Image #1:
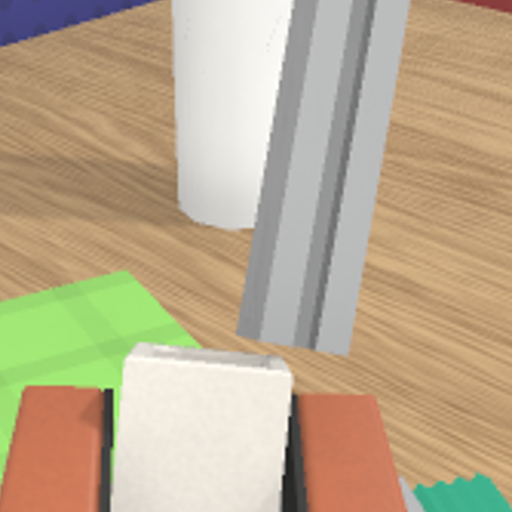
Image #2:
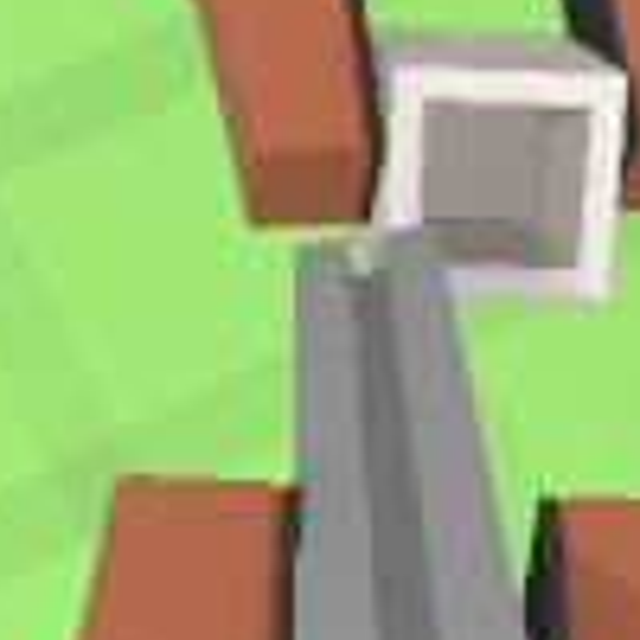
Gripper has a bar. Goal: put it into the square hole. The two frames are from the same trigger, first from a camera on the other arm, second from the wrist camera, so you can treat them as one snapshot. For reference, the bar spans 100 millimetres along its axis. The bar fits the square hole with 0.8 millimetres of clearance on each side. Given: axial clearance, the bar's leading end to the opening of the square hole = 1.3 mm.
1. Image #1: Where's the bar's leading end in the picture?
(290, 345)
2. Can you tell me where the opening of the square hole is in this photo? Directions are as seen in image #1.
(209, 355)
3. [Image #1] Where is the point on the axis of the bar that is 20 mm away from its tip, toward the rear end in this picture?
(321, 165)
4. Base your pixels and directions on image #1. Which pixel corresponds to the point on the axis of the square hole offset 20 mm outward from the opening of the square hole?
(228, 162)
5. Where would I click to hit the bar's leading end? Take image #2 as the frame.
(377, 302)
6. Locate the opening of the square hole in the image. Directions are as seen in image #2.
(505, 188)
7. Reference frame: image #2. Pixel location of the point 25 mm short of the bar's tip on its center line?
(389, 406)
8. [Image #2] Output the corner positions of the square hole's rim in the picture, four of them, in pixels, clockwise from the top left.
(429, 103), (591, 110), (579, 270), (419, 265)
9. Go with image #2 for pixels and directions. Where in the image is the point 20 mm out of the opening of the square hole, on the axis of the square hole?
(552, 241)
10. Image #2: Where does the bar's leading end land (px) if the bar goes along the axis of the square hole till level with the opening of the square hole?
(375, 298)
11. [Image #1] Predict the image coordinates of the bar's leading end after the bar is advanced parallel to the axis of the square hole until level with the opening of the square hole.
(289, 356)
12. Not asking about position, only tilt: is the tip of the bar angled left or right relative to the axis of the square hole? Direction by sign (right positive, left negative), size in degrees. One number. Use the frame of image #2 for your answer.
4
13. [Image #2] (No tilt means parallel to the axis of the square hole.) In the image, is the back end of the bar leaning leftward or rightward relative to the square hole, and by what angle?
Leftward, 4°
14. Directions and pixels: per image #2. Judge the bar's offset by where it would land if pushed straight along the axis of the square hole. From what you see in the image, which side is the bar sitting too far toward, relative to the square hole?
The left
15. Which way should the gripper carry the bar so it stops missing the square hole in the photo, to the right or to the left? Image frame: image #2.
It should carry it to the right.
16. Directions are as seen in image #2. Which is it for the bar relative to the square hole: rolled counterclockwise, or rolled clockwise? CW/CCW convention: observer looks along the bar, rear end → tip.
Counterclockwise
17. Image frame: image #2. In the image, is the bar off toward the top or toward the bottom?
Bottom
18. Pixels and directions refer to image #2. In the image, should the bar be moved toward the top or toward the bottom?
Top
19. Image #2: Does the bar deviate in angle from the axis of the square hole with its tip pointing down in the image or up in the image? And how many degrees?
3° up
